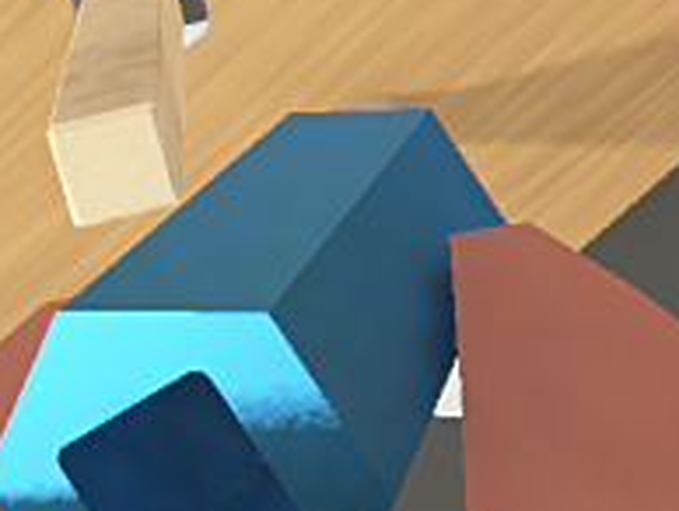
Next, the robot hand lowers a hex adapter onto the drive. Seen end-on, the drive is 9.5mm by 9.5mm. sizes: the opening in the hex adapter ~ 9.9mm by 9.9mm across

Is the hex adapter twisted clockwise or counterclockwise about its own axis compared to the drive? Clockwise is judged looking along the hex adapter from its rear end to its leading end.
counterclockwise
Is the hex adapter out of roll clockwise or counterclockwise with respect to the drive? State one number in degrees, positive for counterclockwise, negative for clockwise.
22.8
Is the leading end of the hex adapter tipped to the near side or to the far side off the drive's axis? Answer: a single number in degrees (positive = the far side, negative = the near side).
6.4
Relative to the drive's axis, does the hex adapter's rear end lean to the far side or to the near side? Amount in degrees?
near side, 6.4°
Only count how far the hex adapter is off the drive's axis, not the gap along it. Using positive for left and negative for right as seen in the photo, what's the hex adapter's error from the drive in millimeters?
-19.8 mm
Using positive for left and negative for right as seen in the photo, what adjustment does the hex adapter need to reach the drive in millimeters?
+19.8 mm
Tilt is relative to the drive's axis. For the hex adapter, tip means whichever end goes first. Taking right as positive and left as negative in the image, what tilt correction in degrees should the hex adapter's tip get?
-19.9°
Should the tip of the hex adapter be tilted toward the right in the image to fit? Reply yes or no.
no
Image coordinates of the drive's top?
(115, 167)
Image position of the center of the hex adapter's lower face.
(370, 230)
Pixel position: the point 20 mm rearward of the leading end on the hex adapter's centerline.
(296, 332)
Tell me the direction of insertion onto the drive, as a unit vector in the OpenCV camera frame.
[-0.11, -0.26, 0.96]
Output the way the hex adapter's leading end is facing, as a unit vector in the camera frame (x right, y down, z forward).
[0.24, -0.17, 0.95]
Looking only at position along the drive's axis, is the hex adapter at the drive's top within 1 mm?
no
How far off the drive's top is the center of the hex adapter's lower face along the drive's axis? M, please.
0.0158 m
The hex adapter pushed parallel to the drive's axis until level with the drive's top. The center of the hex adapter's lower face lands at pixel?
(348, 154)
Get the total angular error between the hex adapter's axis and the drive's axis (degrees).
20.9°
